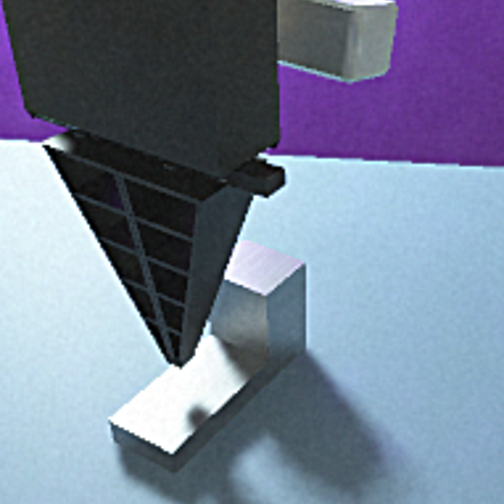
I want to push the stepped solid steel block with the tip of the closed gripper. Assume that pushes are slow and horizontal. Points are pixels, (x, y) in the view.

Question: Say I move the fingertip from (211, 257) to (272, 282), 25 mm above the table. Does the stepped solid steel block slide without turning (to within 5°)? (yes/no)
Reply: no
